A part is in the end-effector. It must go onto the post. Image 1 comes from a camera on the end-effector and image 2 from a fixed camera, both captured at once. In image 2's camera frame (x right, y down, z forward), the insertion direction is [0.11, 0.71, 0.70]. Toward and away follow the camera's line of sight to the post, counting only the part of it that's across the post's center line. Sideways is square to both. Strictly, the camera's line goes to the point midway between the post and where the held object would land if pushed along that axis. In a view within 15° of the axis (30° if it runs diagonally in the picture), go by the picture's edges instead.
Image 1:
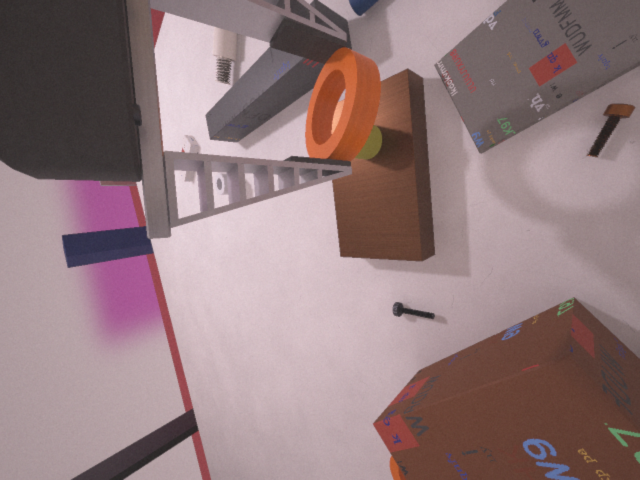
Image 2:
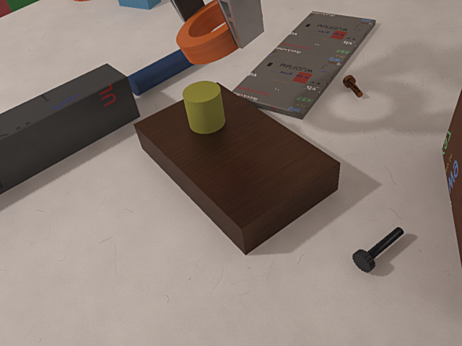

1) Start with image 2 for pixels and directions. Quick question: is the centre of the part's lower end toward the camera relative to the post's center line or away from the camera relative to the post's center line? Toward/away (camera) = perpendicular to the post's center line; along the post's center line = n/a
away
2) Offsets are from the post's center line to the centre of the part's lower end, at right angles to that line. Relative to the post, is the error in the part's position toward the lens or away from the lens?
Away from the lens
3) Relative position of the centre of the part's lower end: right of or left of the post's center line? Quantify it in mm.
right, 16.1 mm
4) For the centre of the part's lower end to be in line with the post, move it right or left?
left
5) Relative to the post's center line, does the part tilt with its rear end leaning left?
yes
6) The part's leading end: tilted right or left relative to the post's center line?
right
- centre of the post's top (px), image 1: x=346, y=138
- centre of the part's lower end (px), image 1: x=348, y=115
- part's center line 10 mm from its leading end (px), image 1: x=328, y=109
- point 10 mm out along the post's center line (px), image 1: x=334, y=136
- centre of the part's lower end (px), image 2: x=224, y=35
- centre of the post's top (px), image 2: x=201, y=91
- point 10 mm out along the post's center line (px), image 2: x=198, y=74
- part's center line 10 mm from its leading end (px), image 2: x=214, y=19
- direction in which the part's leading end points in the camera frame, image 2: [0.48, 0.62, 0.62]
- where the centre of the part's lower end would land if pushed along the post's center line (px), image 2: x=229, y=74
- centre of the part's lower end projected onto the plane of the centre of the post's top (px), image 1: x=376, y=123
